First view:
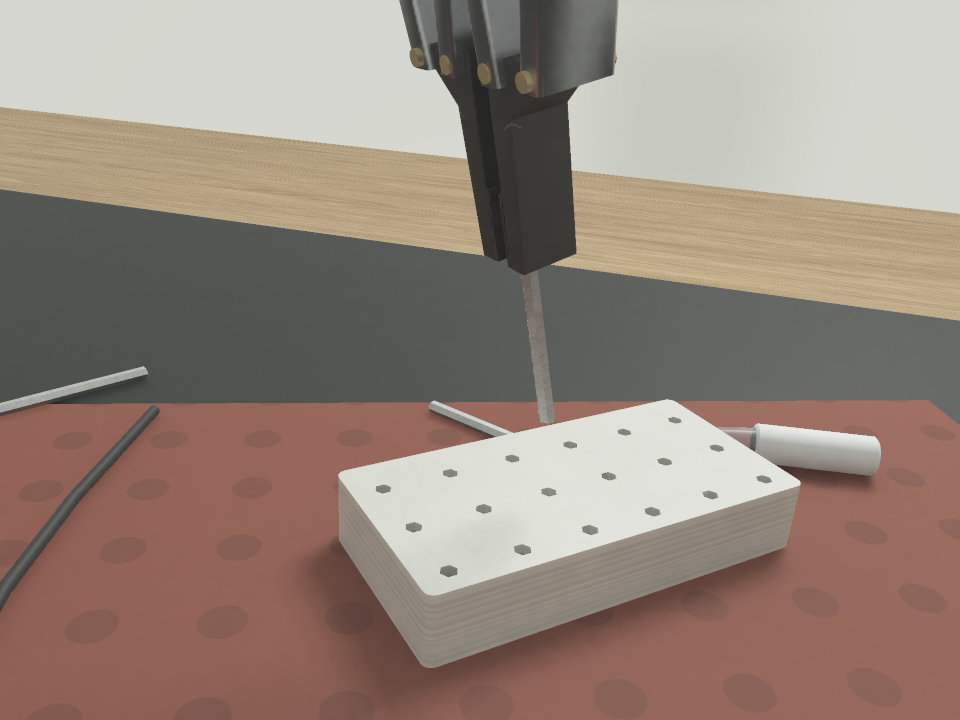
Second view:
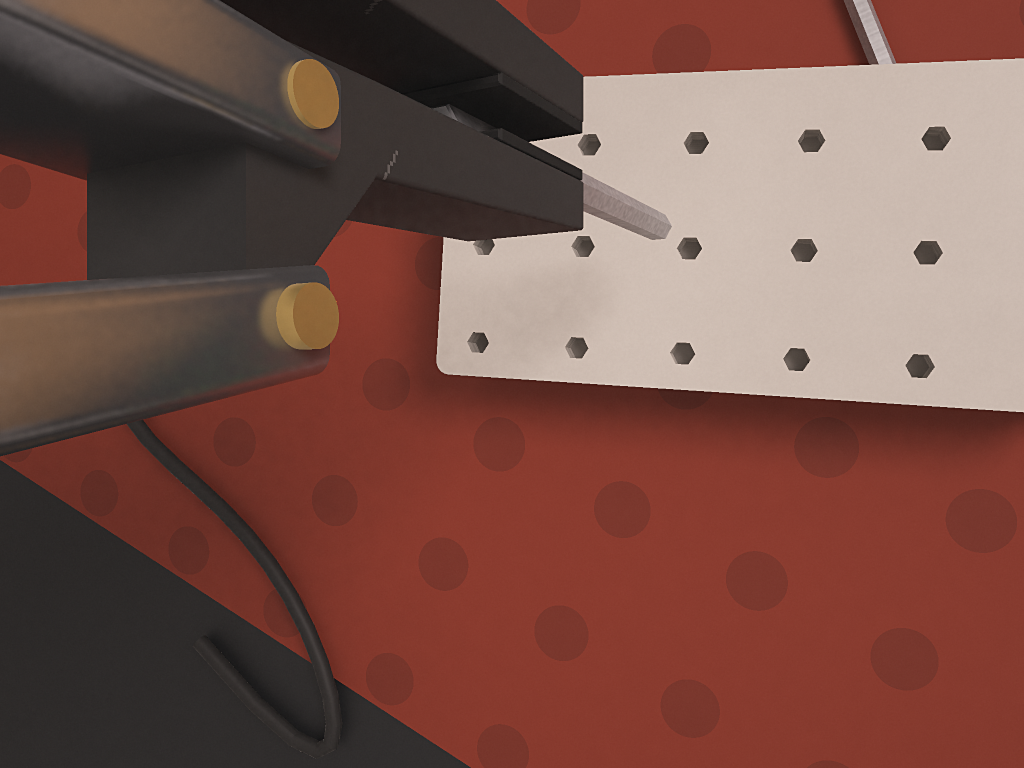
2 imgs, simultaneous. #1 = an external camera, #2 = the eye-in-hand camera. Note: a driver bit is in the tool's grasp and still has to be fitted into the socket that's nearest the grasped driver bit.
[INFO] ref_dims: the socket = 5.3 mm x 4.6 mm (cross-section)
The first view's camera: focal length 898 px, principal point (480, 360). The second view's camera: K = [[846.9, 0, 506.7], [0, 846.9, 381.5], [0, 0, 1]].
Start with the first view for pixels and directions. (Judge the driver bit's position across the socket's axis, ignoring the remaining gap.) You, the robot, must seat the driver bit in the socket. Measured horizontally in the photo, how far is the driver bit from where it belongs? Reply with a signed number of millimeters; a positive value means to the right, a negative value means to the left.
-2 mm
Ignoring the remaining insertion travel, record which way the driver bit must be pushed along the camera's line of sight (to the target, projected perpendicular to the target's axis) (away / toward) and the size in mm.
Away, 2 mm
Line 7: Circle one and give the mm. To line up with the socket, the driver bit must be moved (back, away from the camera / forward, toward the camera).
Back, away from the camera, 2 mm
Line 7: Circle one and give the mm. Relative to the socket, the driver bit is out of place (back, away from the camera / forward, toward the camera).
Forward, toward the camera, 2 mm
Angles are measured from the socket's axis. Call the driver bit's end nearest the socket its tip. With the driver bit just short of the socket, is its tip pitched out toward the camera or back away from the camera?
Back away from the camera
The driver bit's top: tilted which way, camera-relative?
Toward the camera.
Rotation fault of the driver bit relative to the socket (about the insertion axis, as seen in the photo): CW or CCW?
CCW
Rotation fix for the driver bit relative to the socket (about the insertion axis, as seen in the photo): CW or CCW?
CW
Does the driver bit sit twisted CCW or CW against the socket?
It sits twisted 4° CCW.
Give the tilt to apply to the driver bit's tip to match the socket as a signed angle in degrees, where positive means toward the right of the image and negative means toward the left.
-10°
